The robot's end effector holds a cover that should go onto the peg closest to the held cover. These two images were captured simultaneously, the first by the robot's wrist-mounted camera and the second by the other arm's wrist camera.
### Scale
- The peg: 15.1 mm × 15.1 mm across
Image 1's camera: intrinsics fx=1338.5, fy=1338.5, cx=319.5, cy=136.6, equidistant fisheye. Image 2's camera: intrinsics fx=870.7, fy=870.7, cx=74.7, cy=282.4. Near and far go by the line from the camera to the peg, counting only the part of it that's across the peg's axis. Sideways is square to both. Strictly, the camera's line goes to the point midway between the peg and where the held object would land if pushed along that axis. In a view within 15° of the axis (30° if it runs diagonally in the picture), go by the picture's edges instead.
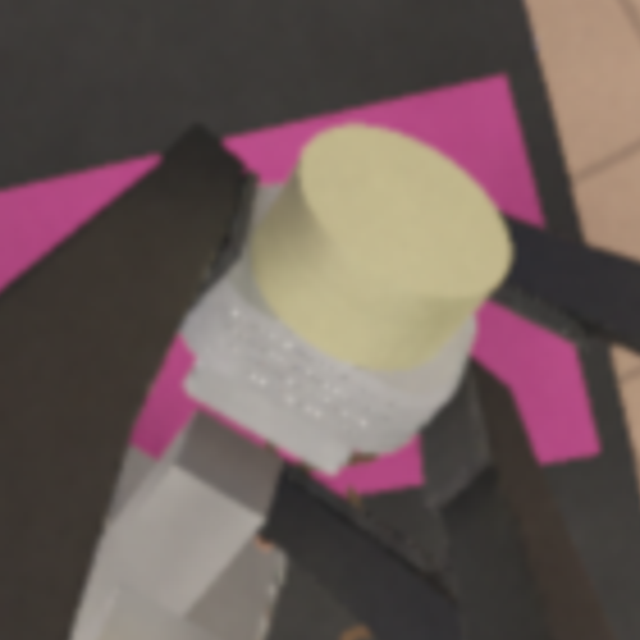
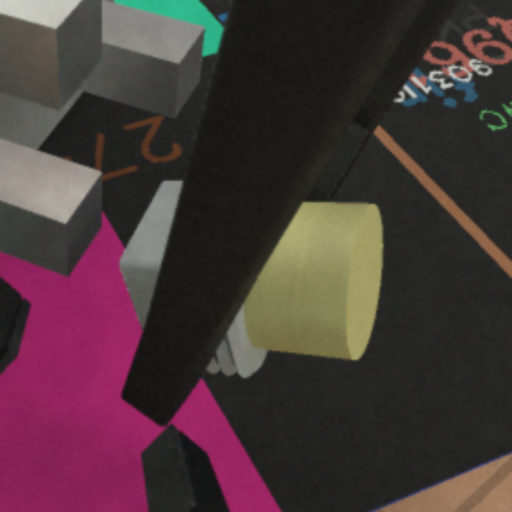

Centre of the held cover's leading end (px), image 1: (287, 372)
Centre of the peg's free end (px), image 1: (230, 462)
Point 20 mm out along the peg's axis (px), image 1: (302, 370)
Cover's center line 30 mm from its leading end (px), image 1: (376, 251)
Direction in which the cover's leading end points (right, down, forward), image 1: [-0.39, 0.64, 0.66]
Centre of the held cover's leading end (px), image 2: (157, 266)
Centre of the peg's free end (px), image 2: (85, 225)
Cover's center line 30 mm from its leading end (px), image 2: (313, 277)
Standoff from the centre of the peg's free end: 15.3 mm
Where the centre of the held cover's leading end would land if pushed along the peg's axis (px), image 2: (86, 240)
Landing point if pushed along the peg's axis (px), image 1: (235, 441)
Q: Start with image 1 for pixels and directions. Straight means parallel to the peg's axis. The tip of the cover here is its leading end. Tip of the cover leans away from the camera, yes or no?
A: Yes
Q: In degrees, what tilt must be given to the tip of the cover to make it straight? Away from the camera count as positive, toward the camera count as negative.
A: -19°
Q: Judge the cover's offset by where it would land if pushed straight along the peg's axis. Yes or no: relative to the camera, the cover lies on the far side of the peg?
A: Yes
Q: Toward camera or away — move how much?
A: 4.7 mm toward the camera.
